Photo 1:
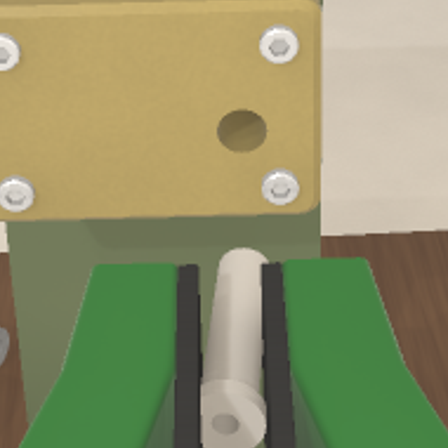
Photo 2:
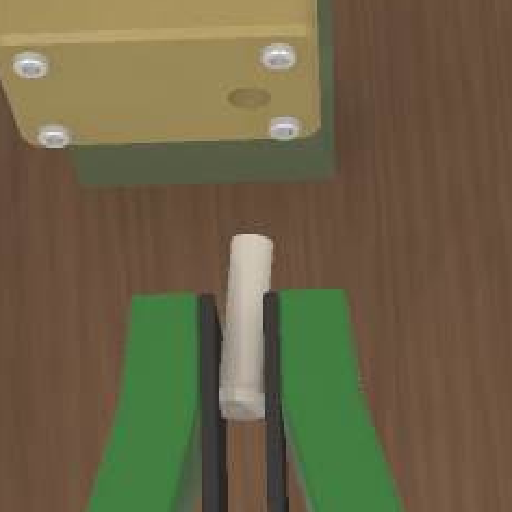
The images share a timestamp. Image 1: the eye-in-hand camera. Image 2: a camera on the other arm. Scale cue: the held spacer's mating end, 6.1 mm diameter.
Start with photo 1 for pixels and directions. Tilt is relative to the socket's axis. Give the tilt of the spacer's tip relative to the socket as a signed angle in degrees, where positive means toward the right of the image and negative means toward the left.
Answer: +6°

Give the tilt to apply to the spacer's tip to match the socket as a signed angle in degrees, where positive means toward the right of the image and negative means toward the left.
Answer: -6°

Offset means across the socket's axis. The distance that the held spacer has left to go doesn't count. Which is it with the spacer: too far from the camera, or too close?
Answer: Too far from the camera, 7.3 mm.
